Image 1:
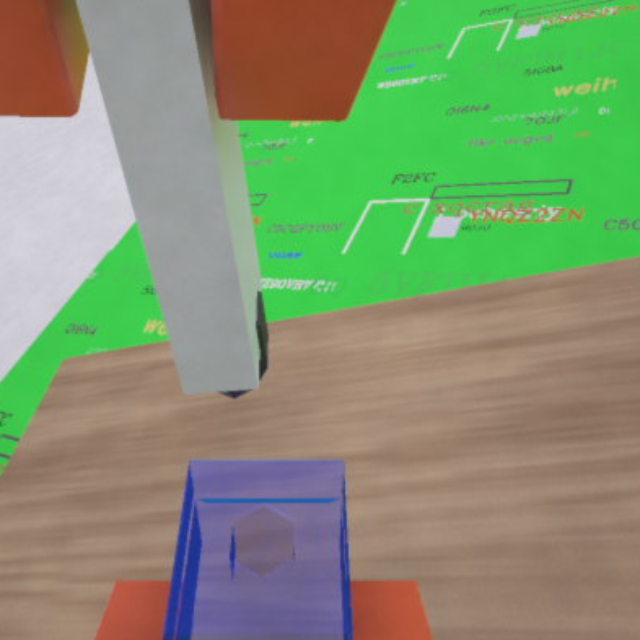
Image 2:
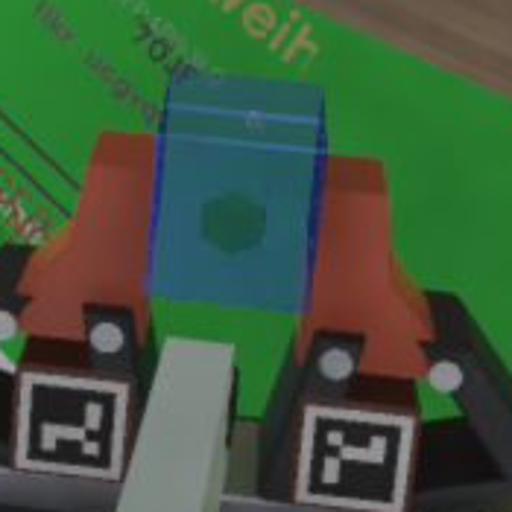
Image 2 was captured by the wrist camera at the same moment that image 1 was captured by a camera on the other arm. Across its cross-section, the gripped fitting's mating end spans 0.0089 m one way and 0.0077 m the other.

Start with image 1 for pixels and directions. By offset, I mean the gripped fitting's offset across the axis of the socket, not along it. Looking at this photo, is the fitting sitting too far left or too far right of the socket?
It's sitting too far left.
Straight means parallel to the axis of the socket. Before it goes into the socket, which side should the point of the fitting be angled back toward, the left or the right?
It should be angled back toward the left.
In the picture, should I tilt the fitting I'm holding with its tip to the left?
Yes
